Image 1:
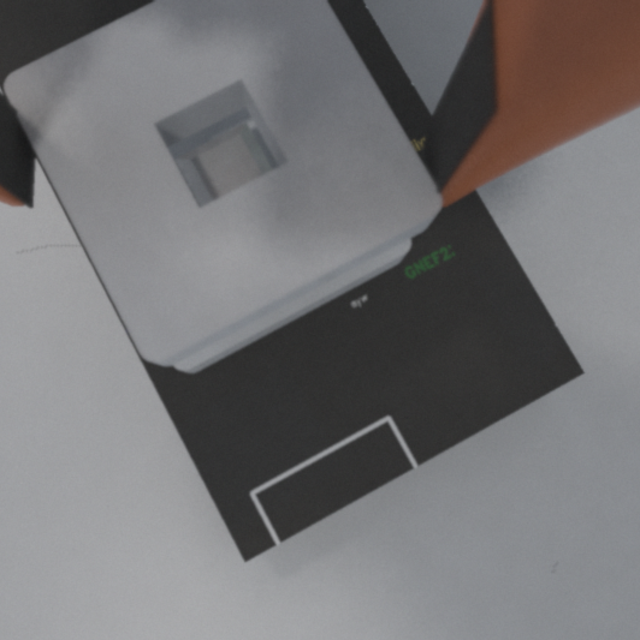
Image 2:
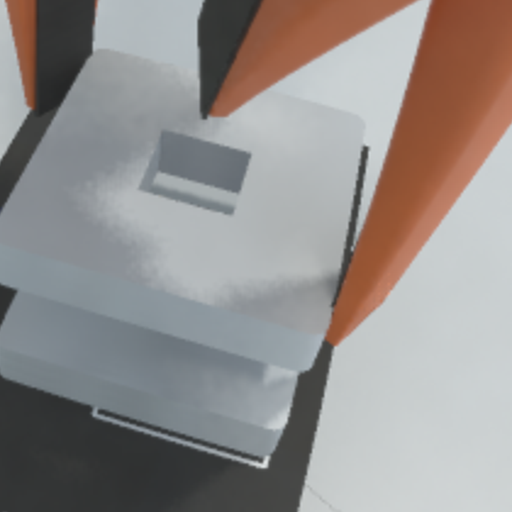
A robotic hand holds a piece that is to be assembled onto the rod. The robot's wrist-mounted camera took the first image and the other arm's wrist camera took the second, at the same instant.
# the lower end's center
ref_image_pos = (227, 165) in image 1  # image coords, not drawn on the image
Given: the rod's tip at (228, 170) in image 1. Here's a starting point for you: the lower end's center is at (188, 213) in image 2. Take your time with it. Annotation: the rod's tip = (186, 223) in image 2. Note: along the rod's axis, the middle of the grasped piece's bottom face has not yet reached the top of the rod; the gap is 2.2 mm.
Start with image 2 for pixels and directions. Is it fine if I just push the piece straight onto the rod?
Yes. It's lined up and straight, so guide it straight on.
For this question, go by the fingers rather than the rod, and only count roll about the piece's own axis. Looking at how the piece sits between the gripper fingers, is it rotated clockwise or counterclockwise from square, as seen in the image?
Counterclockwise
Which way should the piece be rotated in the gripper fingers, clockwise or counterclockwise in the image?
Clockwise
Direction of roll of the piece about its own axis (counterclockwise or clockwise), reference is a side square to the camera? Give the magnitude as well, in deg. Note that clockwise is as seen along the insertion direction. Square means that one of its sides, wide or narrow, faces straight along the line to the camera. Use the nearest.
clockwise, 7°
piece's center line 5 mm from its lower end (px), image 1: (223, 152)
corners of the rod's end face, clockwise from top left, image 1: (190, 159), (239, 134), (265, 180), (216, 206)
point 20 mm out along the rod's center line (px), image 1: (212, 111)
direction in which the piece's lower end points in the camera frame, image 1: [0.00, 0.12, 0.99]
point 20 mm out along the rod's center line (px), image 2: (205, 120)
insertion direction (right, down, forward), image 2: [-0.04, 0.63, 0.77]
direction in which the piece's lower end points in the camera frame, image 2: [-0.04, 0.63, 0.77]
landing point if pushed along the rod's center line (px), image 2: (186, 223)
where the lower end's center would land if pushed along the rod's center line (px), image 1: (228, 170)
